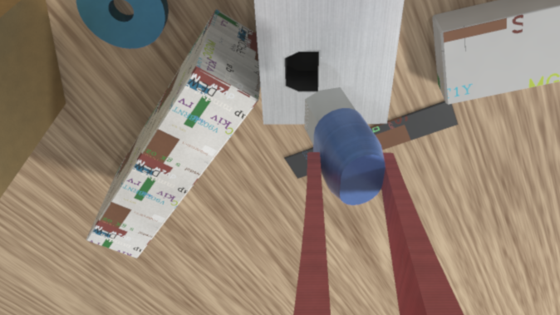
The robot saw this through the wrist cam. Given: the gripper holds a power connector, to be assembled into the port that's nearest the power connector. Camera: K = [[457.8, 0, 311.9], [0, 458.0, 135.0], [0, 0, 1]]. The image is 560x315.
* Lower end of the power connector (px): [321, 110]
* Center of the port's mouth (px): [301, 72]
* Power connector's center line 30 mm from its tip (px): [356, 171]
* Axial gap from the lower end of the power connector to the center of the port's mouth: 22 mm
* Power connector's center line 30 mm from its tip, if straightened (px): [325, 175]
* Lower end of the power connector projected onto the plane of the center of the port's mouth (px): [319, 75]
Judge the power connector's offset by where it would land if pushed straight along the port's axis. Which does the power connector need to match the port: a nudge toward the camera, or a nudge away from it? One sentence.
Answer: It needs a nudge toward the camera.
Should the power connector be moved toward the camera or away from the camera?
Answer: toward the camera
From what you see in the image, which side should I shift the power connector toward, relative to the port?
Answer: The left
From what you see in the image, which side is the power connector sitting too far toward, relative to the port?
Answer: The right
